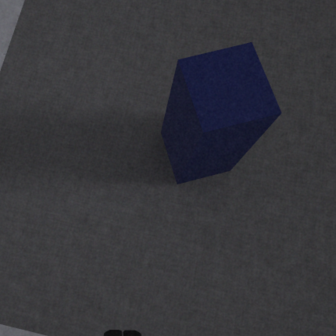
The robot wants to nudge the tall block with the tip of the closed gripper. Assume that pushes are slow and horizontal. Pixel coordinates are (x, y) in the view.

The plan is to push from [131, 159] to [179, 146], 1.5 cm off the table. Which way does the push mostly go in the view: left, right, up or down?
right

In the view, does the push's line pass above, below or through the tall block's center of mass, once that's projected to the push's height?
Through it

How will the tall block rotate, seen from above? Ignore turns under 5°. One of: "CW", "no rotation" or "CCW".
no rotation
